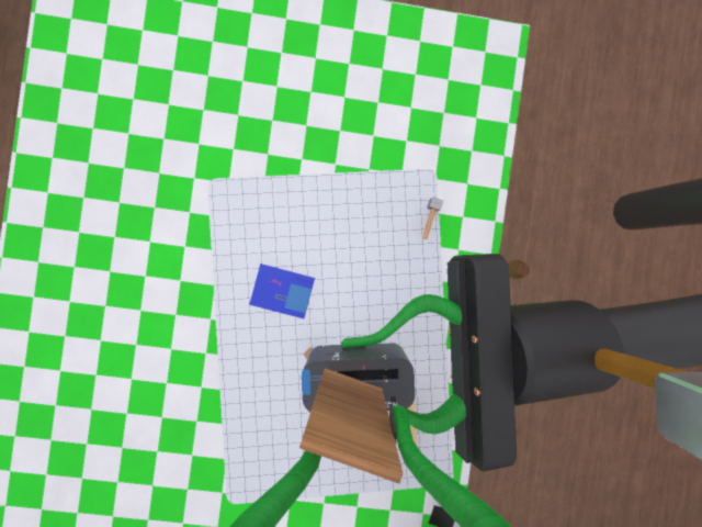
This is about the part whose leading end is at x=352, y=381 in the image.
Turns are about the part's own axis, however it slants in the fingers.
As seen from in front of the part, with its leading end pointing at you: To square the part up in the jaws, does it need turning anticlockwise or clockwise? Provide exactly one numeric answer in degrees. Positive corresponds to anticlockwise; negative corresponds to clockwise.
-22
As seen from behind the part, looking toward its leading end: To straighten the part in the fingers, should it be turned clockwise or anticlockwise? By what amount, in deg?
anticlockwise, 22°
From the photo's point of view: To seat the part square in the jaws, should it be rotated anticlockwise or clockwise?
anticlockwise
